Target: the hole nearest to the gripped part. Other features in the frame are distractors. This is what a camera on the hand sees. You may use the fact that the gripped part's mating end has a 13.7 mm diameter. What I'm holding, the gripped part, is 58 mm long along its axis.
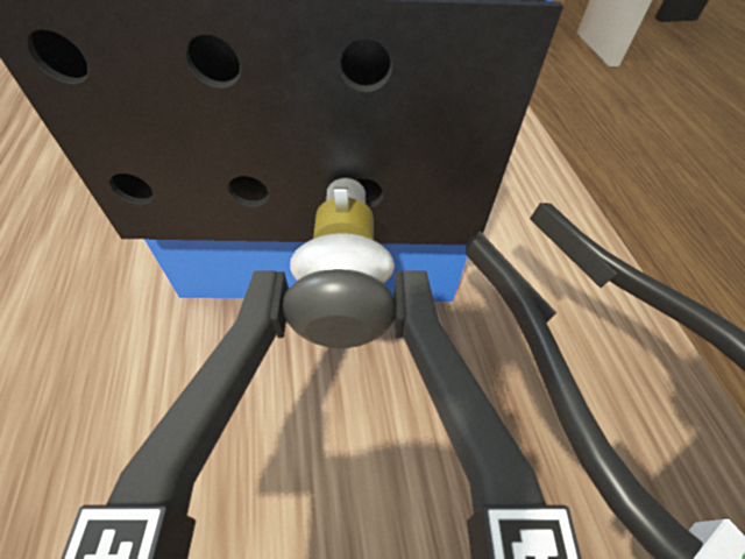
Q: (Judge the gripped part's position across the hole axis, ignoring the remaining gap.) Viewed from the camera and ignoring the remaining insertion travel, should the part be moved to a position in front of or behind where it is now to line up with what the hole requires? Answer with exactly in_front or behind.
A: behind
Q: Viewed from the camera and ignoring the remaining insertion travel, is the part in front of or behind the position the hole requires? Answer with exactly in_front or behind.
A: in_front
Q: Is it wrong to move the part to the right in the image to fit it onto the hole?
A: No
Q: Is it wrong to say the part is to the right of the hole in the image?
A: Yes
